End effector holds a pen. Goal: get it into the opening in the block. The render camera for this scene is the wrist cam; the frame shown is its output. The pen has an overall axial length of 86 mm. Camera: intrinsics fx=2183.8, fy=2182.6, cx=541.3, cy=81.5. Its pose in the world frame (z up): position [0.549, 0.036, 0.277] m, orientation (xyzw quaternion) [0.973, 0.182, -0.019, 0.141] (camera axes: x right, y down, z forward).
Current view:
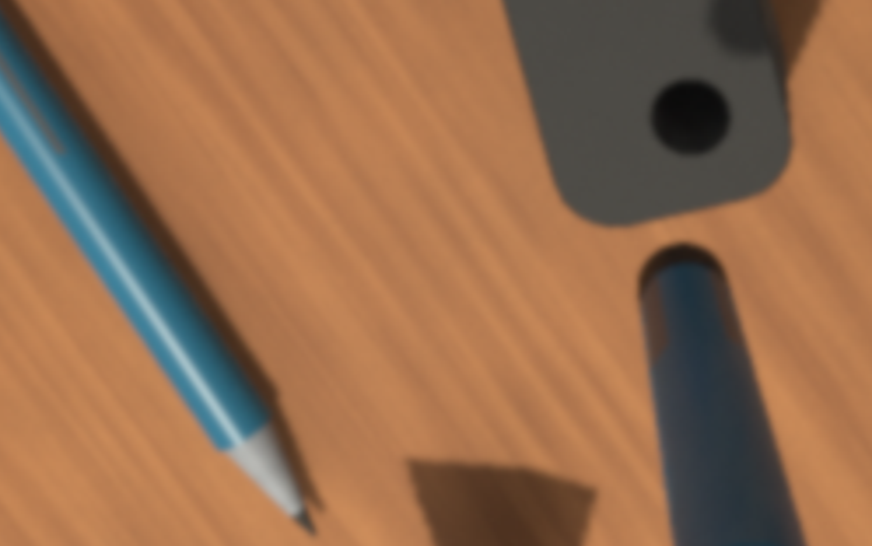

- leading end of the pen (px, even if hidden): (682,283)
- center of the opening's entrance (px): (690,117)
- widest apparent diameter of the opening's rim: 82 px
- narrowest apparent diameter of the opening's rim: 77 px
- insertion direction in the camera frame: [0.09, -0.27, 0.96]
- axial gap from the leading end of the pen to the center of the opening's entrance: 37 mm
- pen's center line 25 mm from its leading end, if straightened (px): (673,398)
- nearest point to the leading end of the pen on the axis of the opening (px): (681,236)
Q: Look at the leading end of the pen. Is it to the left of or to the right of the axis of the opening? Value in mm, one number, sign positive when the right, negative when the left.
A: 0
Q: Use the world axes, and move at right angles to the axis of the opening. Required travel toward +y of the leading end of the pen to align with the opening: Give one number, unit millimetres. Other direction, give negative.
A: 4
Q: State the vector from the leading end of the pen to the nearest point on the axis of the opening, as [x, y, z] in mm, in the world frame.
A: [-1.7, 4.1, 0.0]
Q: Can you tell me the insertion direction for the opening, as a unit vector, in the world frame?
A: [0.00, 0.00, -1.00]
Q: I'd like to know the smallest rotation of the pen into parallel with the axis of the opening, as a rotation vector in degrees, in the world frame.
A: [7, -2, 0]
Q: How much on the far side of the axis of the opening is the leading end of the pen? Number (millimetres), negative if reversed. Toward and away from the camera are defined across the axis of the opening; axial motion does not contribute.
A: 4
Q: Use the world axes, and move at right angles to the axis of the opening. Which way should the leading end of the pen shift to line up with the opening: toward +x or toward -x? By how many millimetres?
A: 2 mm -x
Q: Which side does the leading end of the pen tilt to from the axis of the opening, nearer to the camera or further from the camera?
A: further
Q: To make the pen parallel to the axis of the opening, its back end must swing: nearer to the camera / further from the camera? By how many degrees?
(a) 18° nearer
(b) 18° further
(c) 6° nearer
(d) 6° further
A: d
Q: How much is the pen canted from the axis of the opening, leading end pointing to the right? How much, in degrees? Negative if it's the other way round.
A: -4
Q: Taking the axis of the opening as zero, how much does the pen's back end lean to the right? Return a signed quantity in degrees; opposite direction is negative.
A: 4
